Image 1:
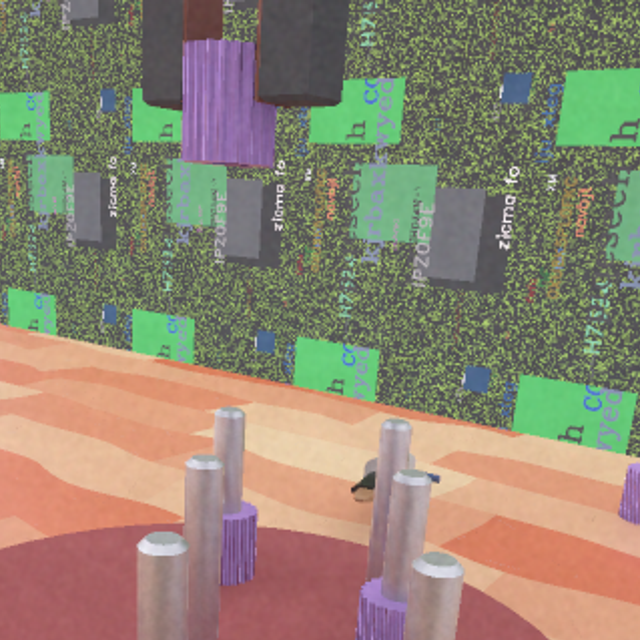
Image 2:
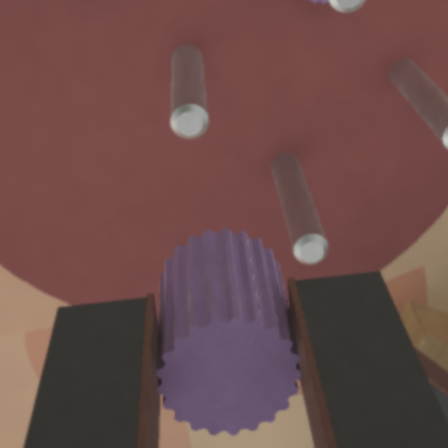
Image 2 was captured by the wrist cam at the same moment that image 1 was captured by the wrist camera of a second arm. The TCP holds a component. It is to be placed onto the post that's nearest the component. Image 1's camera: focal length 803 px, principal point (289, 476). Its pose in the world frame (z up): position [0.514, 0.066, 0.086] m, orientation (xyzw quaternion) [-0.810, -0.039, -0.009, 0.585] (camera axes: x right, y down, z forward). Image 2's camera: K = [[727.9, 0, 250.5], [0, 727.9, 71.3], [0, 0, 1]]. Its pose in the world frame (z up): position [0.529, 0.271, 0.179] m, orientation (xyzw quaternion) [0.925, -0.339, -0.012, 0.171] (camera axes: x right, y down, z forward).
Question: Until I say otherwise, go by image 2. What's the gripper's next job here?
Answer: Shift the component 3.5 mm left. Then slide it straight on.
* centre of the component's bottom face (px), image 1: (227, 164)
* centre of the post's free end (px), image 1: (205, 457)
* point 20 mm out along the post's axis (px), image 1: (207, 362)
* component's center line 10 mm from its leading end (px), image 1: (229, 104)
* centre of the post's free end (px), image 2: (189, 123)
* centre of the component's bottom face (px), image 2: (220, 281)
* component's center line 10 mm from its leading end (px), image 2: (225, 328)
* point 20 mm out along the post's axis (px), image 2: (191, 165)
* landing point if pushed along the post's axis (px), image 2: (206, 122)
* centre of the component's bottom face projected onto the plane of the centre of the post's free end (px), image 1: (217, 461)
